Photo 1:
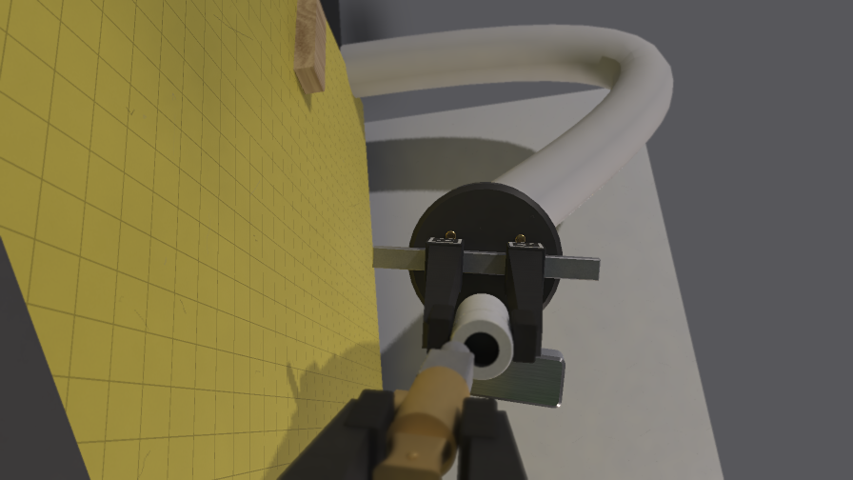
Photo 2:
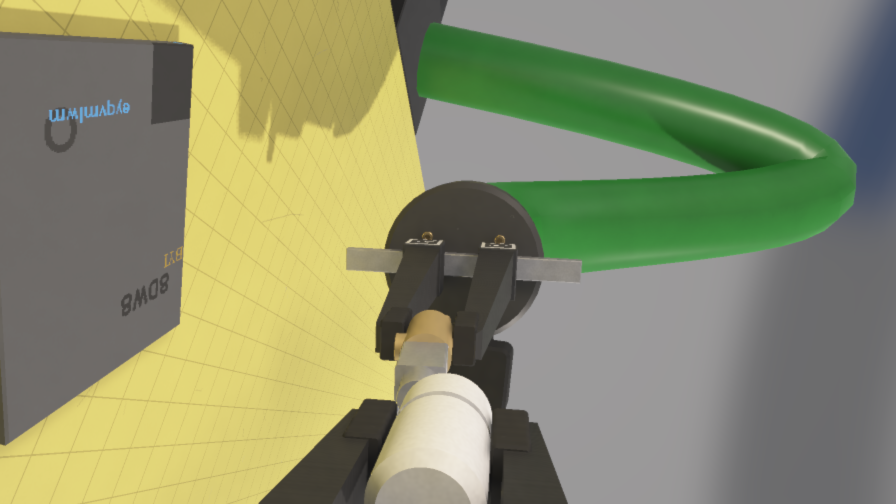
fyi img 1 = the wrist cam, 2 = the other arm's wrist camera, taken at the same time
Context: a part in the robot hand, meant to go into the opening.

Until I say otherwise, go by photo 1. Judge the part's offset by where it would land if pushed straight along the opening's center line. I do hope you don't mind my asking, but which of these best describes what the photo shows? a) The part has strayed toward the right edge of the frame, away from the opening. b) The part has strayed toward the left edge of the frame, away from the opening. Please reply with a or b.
b
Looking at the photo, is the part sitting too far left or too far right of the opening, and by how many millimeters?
Too far left, 6.5 mm
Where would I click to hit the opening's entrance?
(481, 349)
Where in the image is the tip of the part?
(454, 356)
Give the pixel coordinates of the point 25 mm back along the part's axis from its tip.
(440, 394)
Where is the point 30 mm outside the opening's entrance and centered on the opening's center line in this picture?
(479, 394)
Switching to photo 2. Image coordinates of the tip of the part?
(416, 399)
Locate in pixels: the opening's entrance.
(446, 416)
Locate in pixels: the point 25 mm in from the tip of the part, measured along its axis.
(425, 359)
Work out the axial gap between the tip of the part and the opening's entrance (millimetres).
6.9
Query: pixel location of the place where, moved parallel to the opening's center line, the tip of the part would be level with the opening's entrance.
(411, 413)
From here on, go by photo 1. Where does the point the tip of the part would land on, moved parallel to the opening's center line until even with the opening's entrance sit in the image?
(456, 348)
